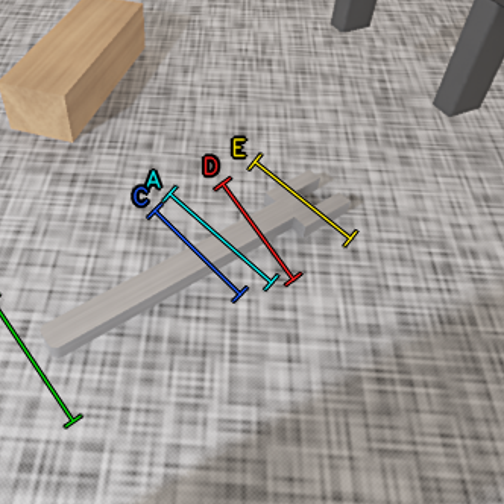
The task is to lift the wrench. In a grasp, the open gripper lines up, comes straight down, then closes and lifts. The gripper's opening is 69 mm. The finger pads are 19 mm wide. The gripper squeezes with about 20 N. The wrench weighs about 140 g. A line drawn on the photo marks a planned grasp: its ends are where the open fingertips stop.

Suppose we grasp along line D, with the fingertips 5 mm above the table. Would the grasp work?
Yes.
